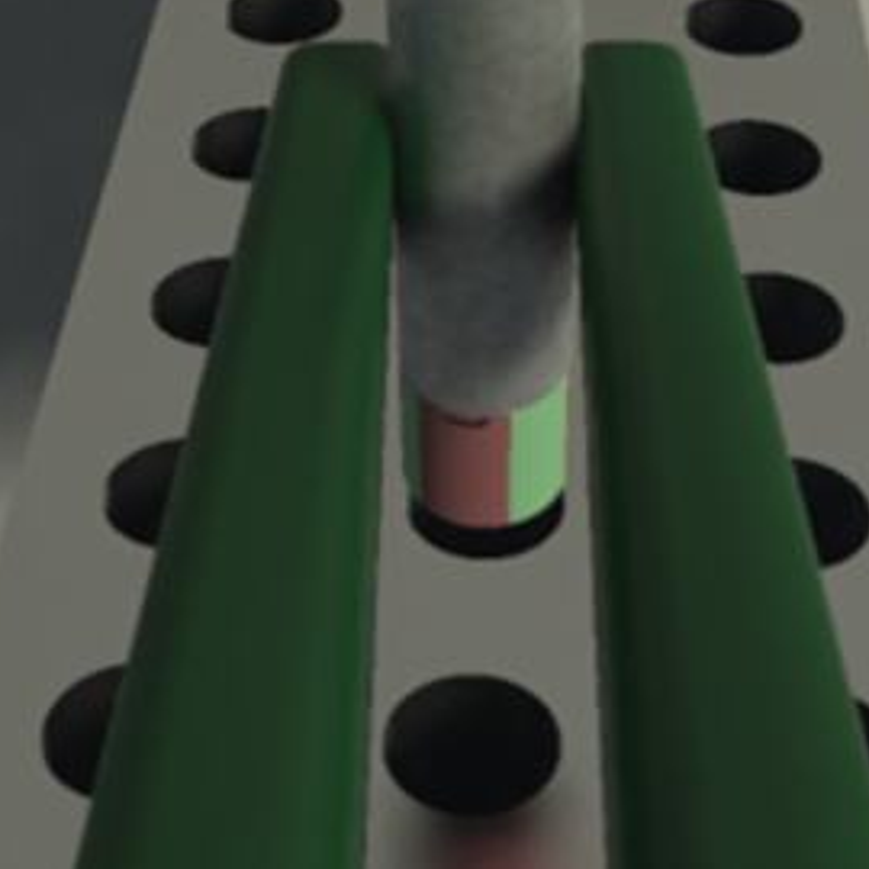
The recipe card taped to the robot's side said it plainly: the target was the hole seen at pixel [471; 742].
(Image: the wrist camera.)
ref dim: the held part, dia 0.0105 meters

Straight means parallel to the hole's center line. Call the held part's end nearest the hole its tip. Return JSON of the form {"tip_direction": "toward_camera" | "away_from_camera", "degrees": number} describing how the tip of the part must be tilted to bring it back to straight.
{"tip_direction": "toward_camera", "degrees": 6}
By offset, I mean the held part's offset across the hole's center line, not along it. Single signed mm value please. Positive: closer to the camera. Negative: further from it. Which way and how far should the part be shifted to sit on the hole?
9
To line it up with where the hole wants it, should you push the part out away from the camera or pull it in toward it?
Pull in
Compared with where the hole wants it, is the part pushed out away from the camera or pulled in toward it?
Pushed out
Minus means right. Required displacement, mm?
1 mm
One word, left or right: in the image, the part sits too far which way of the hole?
right
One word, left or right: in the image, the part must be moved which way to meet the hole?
left
